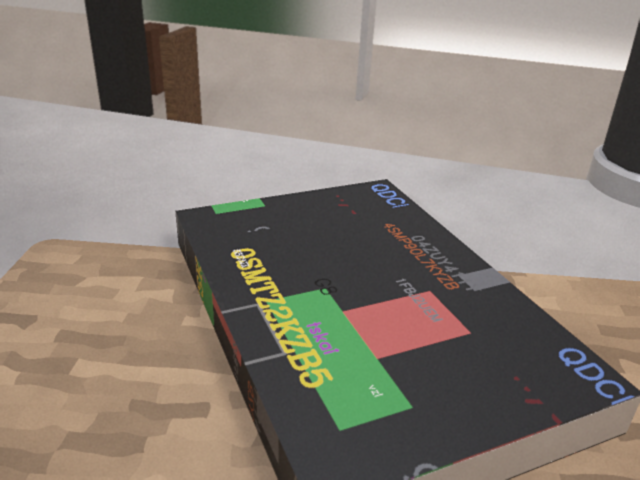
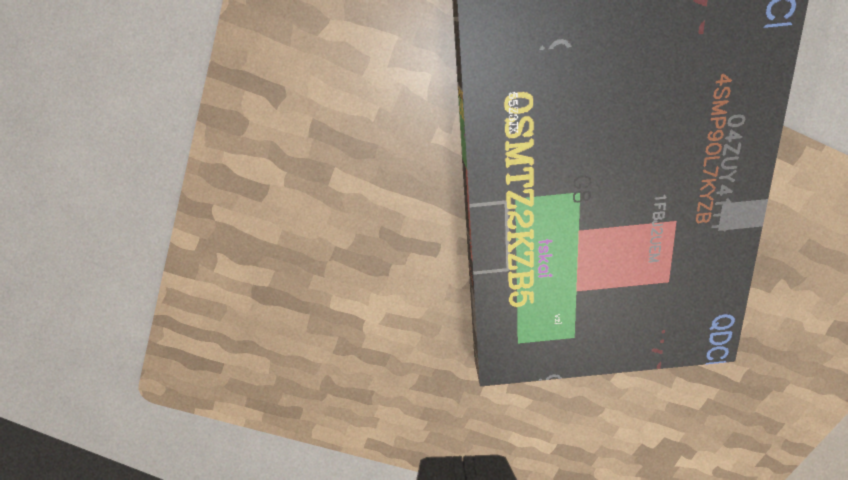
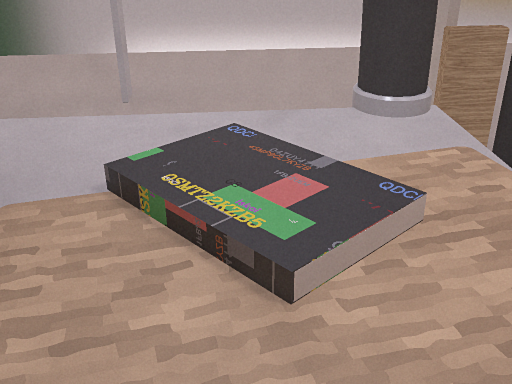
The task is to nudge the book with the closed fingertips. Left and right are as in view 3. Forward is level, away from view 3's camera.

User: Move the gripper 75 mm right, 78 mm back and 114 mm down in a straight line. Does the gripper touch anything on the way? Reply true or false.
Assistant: false
